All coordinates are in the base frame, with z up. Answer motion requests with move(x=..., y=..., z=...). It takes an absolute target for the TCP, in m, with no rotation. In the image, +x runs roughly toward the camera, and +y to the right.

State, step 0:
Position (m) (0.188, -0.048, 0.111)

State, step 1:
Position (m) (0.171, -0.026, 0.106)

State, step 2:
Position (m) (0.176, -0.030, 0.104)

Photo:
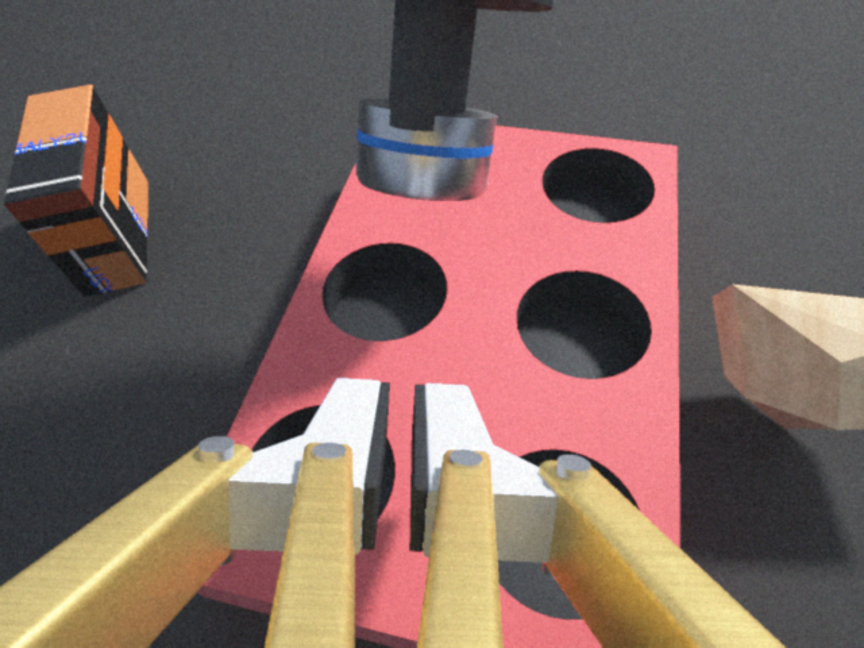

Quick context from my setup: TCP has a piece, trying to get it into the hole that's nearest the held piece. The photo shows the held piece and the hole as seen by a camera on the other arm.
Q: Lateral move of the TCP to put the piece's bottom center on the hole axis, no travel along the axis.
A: move(x=0.182, y=-0.042, z=0.104)
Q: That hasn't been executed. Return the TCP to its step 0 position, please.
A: move(x=0.188, y=-0.048, z=0.111)
